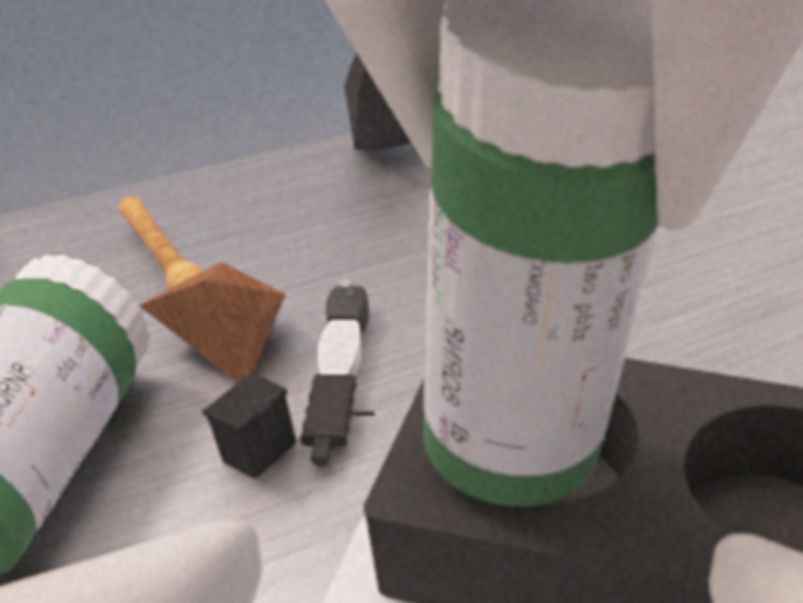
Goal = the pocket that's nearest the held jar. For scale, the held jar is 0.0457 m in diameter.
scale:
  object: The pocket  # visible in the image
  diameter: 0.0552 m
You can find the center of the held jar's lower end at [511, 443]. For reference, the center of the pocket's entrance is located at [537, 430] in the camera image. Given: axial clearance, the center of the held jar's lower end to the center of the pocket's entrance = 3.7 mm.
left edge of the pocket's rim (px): [435, 426]

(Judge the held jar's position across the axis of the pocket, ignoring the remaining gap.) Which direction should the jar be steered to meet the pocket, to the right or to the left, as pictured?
It should be steered to the right.

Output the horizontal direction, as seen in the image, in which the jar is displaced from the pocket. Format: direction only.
left

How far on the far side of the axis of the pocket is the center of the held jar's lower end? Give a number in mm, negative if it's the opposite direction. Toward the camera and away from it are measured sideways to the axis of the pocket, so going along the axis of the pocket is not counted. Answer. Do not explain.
-9.8

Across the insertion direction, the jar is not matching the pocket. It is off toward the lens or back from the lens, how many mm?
Toward the lens, 9.8 mm.

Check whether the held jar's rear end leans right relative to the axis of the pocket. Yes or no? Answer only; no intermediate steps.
yes
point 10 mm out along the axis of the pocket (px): [538, 401]
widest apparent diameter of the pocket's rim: 203 px
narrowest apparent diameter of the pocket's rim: 138 px
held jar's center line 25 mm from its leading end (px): [522, 369]

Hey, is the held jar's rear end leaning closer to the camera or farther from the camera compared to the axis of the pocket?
closer

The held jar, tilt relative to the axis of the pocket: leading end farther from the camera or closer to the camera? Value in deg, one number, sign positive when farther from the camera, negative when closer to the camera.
3
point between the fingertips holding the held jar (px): [555, 190]
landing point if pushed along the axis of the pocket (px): [510, 454]
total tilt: 6 degrees
